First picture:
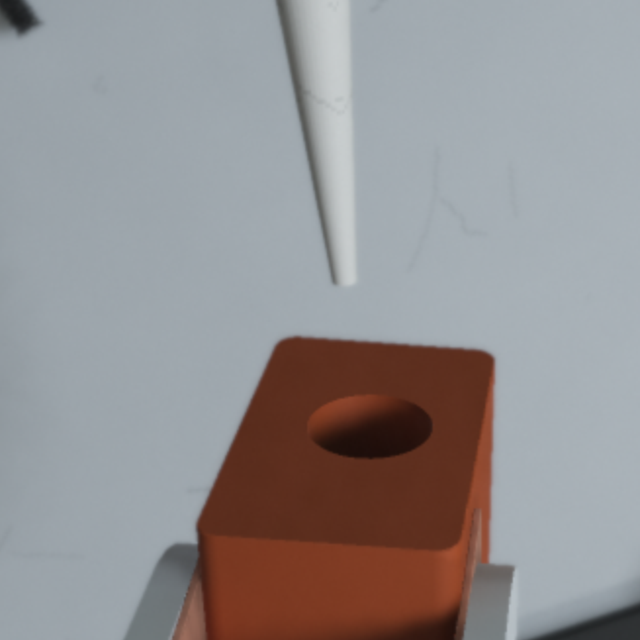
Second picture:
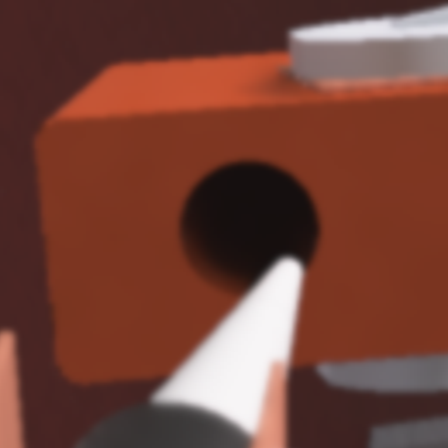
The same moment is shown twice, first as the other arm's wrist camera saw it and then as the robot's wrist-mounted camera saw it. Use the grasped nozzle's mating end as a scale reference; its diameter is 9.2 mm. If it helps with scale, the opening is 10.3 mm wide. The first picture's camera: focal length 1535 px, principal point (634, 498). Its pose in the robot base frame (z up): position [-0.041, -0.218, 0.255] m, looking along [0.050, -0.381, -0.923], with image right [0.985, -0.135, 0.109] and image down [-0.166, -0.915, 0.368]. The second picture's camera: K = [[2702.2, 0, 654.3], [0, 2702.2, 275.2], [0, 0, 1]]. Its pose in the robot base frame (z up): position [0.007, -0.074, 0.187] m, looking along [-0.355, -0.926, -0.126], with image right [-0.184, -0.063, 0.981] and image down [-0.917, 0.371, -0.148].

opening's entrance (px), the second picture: (249, 229)
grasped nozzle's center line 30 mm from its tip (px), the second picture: (223, 405)

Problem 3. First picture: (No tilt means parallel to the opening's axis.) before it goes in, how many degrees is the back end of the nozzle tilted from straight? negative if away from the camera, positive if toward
-7.0°

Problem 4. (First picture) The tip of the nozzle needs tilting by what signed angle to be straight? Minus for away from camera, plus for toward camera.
-7.0°
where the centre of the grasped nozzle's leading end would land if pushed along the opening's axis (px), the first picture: (349, 443)
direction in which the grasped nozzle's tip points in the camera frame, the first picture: [0.02, 0.89, 0.46]
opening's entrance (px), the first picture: (370, 425)
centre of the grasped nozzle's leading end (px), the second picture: (287, 272)
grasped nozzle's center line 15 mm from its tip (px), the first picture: (322, 81)
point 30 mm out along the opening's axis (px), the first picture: (362, 68)

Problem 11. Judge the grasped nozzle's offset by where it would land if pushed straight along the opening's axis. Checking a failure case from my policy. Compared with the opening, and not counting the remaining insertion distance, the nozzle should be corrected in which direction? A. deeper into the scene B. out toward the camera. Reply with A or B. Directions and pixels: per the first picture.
A

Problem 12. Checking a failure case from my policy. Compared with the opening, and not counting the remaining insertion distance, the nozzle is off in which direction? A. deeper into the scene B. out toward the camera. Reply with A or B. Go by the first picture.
B

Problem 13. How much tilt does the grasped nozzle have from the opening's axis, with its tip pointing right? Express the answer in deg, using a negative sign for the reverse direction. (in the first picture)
4.5
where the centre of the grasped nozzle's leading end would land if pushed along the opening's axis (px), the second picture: (292, 242)
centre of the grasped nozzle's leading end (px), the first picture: (344, 282)
